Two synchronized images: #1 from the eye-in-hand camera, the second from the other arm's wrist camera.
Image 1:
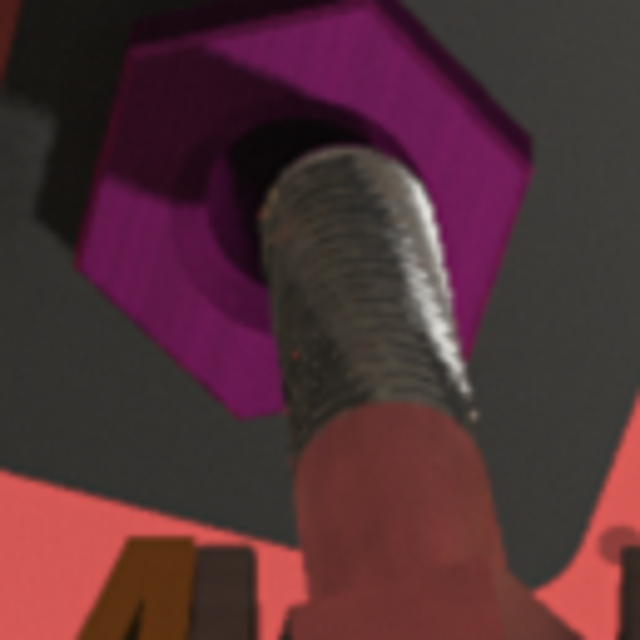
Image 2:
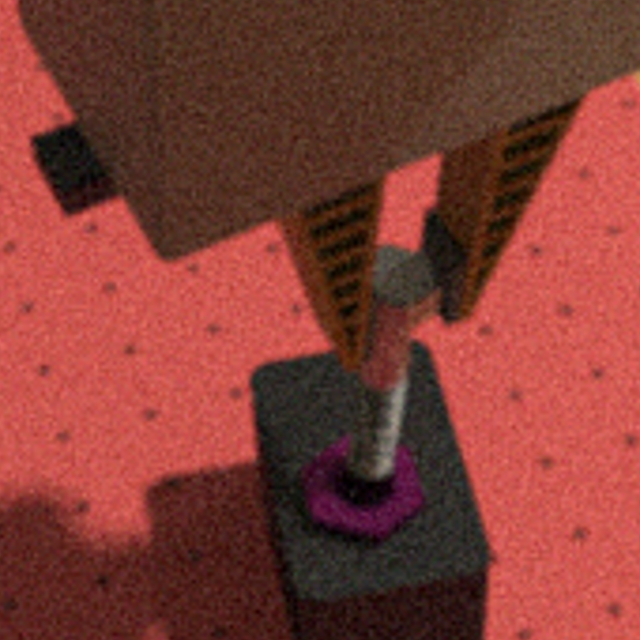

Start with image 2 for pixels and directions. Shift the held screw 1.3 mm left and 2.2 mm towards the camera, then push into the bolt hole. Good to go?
No. Swing the held screw's tail end 6° left, pivoting on its leading end. Then make that move, and slide it straight in.
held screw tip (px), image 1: (345, 221)
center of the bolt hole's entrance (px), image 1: (300, 221)
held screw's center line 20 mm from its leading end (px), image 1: (381, 434)
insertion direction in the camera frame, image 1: [-0.02, -0.58, 0.81]
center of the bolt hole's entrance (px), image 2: (362, 482)
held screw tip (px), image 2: (369, 460)
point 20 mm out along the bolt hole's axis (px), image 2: (360, 411)
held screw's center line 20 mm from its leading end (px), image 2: (380, 387)
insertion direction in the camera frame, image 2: [0.00, 0.61, 0.79]
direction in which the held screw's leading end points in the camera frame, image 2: [-0.10, 0.62, 0.78]
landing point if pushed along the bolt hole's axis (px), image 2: (369, 471)
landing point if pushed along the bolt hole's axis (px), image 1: (347, 194)
